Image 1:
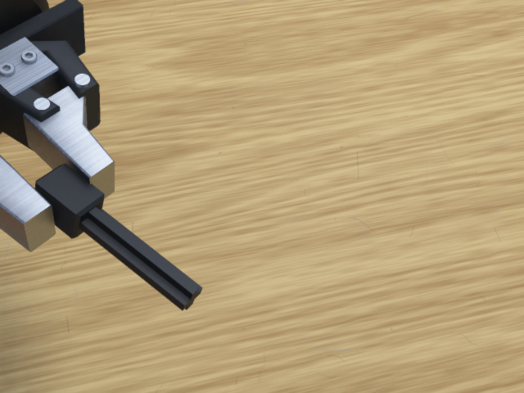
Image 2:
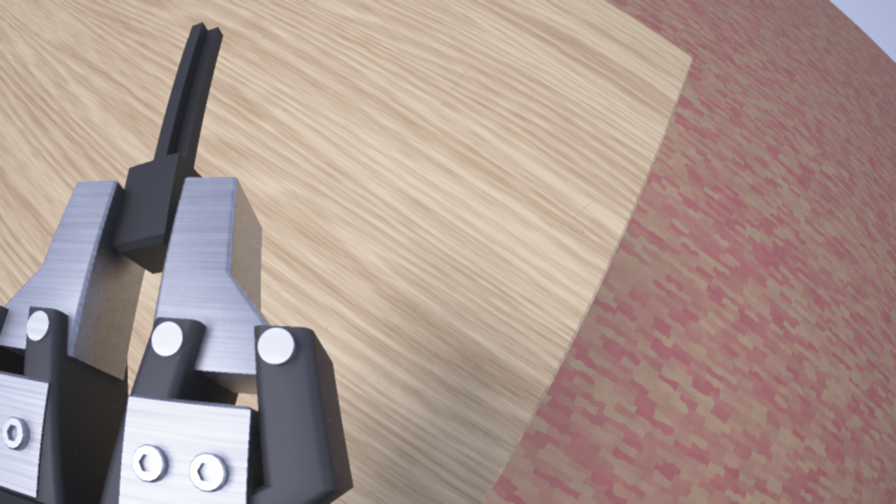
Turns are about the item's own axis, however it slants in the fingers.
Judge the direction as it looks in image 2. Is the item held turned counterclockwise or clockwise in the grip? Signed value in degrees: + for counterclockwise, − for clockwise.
11.7
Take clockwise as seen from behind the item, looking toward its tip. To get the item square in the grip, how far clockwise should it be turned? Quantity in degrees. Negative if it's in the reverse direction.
11.7
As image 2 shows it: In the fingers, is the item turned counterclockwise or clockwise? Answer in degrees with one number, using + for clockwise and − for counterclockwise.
-11.7
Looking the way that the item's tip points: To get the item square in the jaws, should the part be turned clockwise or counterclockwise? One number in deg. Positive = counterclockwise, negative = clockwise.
-11.7
